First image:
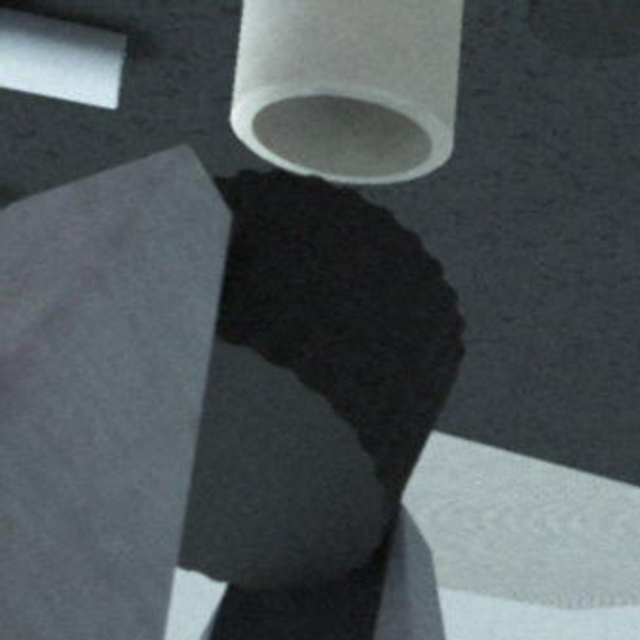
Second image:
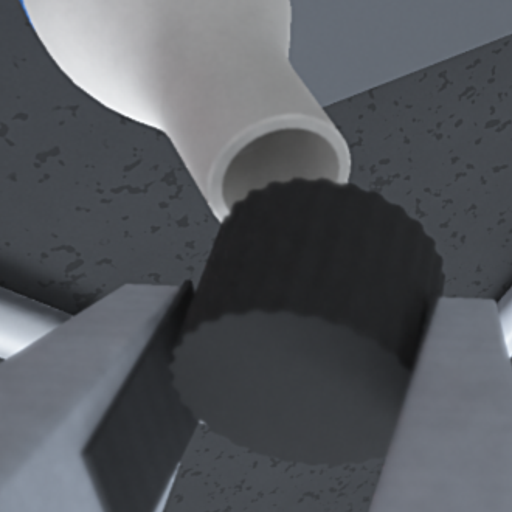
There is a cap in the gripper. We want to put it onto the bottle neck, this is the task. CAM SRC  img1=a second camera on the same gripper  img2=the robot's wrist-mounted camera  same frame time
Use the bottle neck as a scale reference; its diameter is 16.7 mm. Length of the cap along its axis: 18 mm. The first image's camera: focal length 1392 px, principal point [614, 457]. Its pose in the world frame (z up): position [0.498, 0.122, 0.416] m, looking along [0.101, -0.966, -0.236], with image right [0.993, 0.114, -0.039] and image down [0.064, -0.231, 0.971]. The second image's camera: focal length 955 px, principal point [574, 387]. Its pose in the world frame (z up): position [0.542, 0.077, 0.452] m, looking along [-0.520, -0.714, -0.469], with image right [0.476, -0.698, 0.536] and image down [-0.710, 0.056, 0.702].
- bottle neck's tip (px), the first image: [343, 138]
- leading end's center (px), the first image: [312, 307]
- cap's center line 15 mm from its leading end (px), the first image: [229, 441]
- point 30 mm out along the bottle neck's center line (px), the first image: [307, 524]
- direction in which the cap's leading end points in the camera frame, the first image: [0.21, -0.67, 0.71]
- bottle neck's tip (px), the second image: [282, 180]
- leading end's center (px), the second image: [333, 265]
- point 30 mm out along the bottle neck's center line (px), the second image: [402, 364]
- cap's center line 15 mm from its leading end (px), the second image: [305, 373]
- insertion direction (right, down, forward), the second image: [-0.54, -0.70, 0.47]
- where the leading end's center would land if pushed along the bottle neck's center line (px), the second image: [283, 189]
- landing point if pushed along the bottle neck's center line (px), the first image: [328, 140]
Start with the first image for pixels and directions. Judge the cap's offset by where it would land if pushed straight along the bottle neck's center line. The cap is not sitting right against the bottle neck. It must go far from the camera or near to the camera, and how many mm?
Near to the camera, by 0.7 mm.
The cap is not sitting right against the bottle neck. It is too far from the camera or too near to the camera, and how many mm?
Too far from the camera, by 0.7 mm.
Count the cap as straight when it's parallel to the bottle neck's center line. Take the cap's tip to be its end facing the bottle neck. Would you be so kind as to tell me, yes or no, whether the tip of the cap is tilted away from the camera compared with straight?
Yes
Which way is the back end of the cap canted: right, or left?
It's canted left.
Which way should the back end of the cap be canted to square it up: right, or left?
It should be canted right.
